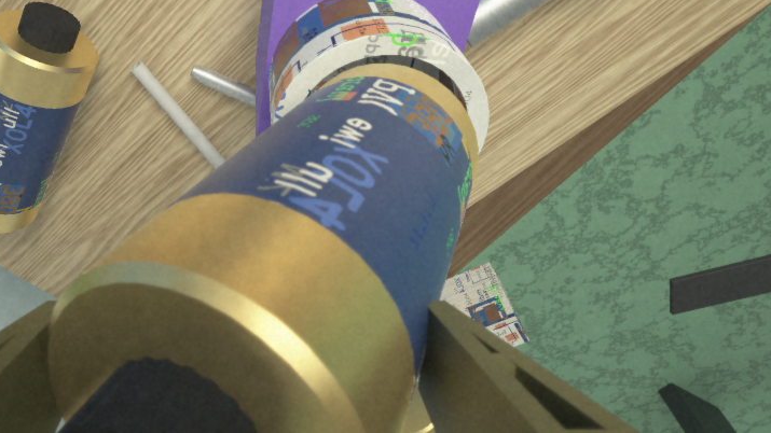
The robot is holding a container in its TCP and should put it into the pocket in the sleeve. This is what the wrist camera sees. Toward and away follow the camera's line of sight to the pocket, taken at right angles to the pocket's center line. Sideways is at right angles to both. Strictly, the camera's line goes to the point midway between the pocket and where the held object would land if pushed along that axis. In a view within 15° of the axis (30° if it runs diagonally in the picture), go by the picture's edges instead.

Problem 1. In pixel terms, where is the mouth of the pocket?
(379, 135)
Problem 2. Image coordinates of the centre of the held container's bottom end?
(385, 147)
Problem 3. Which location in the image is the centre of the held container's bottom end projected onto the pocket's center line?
(387, 157)
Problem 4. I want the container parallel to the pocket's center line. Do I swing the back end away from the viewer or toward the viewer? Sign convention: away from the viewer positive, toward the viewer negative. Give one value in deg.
19.3
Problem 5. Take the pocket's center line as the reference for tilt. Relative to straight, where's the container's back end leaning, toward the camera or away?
It's leaning toward the camera.
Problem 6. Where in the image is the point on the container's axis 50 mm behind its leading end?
(334, 222)
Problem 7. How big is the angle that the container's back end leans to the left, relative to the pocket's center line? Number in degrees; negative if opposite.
19.9
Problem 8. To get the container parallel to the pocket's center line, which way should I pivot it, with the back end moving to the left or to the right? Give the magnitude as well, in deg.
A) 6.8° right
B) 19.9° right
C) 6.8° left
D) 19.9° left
B
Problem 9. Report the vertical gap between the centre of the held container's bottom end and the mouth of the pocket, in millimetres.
13.0 mm
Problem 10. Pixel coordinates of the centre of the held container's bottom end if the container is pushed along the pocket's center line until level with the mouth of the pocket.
(377, 126)
